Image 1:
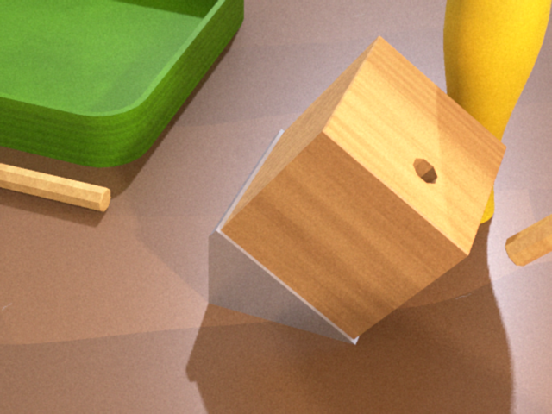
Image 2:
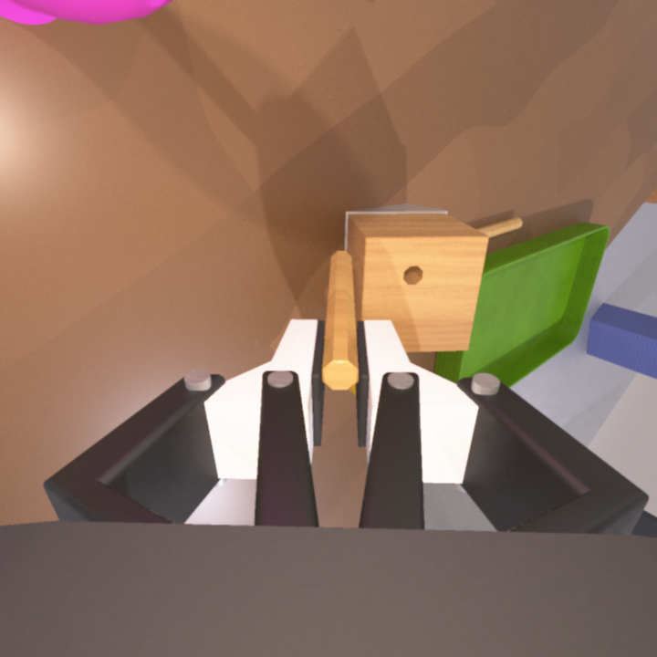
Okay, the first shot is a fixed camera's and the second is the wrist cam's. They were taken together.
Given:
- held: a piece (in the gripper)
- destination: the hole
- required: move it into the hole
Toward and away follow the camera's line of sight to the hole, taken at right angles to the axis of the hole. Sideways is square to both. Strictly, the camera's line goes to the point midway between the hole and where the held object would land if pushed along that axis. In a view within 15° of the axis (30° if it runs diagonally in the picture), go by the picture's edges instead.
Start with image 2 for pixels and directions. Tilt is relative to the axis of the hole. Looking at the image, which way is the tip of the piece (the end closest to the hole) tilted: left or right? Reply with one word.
right
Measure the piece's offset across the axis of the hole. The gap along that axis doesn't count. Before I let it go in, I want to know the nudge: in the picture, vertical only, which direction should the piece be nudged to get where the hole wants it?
Down
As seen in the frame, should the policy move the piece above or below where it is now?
Below
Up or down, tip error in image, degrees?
Up 2°
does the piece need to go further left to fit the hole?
no
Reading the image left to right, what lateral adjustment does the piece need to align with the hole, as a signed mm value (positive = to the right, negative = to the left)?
+32 mm
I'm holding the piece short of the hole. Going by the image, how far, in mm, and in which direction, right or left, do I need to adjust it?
32 mm, right
